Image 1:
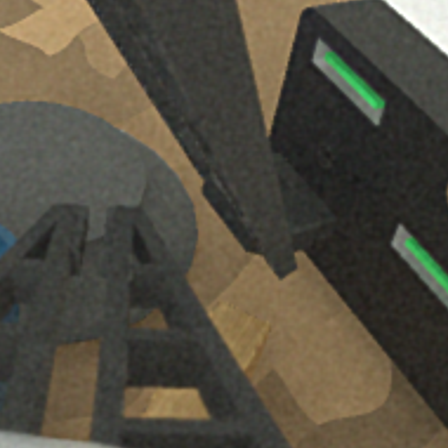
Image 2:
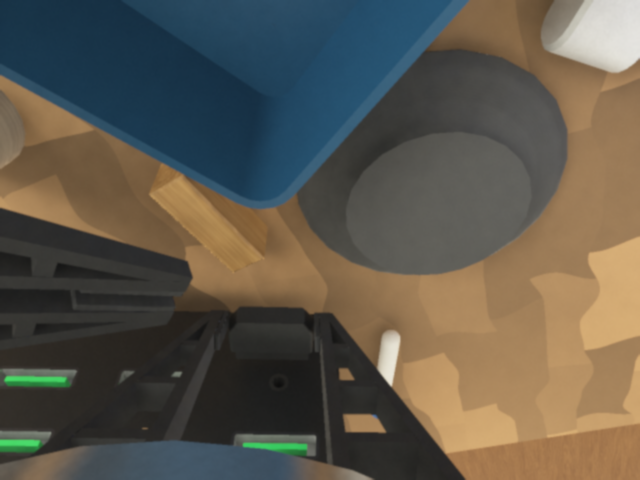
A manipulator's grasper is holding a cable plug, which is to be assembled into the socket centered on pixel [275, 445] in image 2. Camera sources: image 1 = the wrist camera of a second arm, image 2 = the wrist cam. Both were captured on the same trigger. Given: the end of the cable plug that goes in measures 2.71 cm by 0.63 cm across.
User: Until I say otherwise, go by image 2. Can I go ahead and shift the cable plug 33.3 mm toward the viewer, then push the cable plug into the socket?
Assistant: No. Tilt the cable plug's tail end 4° away from the viewer, pivoting on its leading end. Then make that move, and slide it straight in.
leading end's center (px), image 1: [304, 193]
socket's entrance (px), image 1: [347, 80]
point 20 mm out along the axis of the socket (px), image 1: [280, 95]
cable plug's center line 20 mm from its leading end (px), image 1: [241, 208]
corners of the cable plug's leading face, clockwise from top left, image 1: [279, 151], [338, 218], [330, 236], [273, 169]
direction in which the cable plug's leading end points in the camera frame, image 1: [0.85, -0.12, 0.51]
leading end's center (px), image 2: [272, 352]
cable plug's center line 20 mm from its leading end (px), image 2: [271, 322]
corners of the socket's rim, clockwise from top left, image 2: [235, 434], [316, 435], [316, 456], [232, 454]
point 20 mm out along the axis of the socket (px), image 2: [274, 415]
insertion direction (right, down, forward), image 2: [-0.05, 0.74, 0.68]
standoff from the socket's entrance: 5.5 mm
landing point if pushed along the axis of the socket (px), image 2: [273, 360]
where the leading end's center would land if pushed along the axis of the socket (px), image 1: [321, 188]
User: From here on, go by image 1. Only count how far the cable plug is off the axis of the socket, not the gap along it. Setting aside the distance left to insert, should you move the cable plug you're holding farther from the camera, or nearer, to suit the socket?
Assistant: Nearer
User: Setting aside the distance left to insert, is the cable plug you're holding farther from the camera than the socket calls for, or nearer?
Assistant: Farther
